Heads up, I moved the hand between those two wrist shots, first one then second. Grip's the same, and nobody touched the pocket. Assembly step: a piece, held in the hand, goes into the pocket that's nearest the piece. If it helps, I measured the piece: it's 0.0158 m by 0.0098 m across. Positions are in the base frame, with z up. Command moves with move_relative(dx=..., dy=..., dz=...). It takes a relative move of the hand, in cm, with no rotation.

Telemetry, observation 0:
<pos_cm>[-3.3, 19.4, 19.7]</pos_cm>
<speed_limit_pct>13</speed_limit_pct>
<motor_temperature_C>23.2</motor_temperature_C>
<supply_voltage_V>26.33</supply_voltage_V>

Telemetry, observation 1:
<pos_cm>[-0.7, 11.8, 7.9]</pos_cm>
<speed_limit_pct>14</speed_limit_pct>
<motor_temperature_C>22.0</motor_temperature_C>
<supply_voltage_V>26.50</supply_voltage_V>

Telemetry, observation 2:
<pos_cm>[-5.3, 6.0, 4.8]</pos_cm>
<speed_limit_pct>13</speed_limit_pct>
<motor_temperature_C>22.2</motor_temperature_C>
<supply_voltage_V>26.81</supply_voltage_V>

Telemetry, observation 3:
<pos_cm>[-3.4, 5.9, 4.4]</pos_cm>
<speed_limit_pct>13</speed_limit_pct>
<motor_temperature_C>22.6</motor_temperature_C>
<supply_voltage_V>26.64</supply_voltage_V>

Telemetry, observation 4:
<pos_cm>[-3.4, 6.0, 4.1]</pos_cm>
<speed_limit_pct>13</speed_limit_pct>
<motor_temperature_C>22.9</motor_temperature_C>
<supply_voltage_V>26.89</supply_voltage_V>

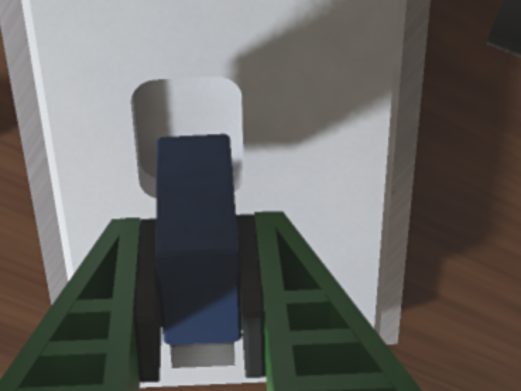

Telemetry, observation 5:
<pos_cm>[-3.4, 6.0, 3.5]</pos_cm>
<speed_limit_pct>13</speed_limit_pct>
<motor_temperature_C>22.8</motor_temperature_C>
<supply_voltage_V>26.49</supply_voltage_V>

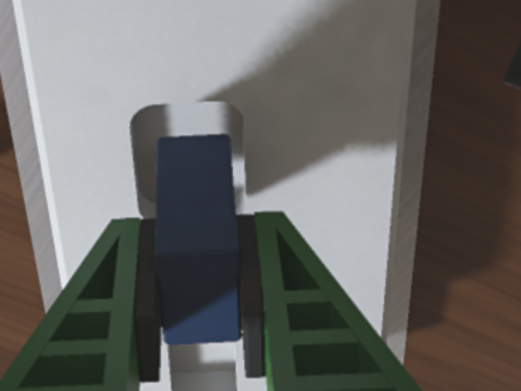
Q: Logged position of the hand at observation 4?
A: [-3.4, 6.0, 4.1]

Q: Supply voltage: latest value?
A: 26.49 V

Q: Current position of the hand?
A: [-3.4, 6.0, 3.5]

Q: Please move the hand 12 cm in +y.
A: move_relative(dx=0.0, dy=12.0, dz=0.0)
